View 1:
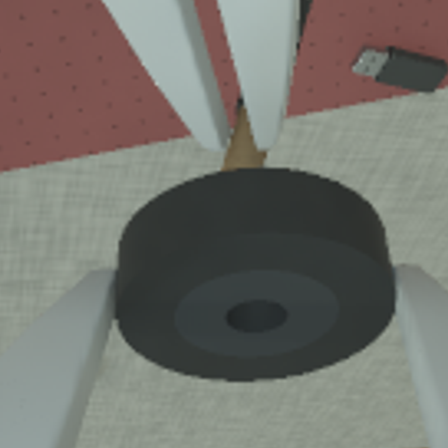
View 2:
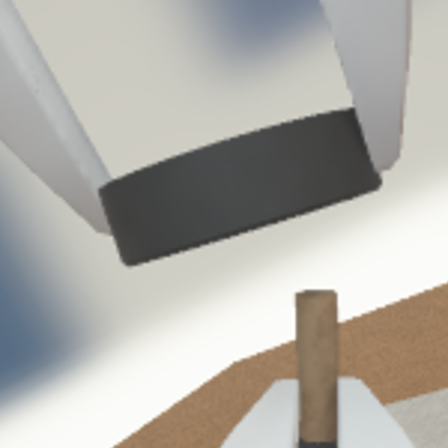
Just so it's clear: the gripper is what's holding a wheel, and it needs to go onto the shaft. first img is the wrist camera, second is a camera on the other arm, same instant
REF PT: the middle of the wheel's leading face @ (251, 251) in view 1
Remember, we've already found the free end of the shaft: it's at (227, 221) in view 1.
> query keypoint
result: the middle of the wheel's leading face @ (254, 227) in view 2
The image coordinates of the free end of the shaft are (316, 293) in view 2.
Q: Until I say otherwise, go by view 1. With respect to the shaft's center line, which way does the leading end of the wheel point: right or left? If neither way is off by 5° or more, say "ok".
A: left
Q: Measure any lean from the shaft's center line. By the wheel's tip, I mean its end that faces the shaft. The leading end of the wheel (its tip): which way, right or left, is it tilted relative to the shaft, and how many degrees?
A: Left, 15°
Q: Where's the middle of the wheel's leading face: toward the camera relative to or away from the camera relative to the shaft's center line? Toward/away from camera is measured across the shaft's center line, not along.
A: toward
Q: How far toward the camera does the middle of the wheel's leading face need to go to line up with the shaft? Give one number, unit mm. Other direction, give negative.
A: -10.8
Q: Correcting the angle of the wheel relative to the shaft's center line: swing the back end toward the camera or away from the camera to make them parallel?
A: away
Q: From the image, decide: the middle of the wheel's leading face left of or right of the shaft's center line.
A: right
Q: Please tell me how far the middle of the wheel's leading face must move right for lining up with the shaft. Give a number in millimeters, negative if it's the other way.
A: -5.3
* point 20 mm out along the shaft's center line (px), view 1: (200, 315)
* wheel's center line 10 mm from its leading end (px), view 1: (255, 304)
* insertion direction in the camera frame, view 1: [0.22, -0.81, 0.54]
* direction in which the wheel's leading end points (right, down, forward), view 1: [-0.05, -0.82, 0.57]
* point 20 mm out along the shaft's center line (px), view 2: (312, 173)
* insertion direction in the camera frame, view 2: [0.03, 0.96, 0.26]
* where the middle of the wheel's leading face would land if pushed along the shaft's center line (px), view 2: (257, 303)
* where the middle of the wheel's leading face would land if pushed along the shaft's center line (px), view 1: (266, 193)
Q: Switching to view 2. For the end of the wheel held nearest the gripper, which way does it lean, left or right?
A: left
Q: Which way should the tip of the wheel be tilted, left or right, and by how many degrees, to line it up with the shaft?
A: Left, 15 degrees
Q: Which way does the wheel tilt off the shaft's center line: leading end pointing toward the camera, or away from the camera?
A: toward
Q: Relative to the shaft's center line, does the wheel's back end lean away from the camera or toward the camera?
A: away
